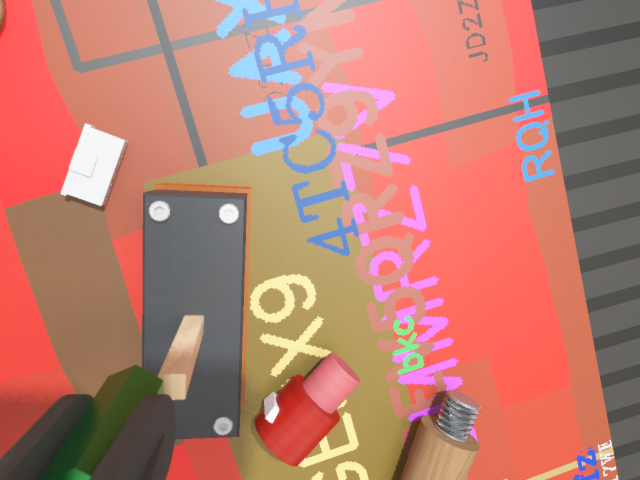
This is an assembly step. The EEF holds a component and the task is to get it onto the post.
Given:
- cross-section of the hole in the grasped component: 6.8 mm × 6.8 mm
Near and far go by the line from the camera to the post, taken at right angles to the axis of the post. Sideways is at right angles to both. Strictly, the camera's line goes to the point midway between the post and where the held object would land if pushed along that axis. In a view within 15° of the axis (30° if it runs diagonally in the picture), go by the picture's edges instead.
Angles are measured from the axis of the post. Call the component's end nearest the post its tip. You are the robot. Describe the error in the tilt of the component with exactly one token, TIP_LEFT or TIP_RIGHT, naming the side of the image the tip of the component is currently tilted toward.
TIP_RIGHT
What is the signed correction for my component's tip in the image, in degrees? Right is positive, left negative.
-2°
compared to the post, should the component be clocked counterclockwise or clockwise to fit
counterclockwise
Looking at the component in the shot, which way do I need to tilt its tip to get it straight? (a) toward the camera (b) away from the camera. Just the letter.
b
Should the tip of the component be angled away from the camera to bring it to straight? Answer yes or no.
yes
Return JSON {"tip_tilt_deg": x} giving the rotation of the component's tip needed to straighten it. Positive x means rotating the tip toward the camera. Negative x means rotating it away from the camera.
{"tip_tilt_deg": -12}
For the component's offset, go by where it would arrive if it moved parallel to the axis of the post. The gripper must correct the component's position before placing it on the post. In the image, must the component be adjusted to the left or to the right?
To the right
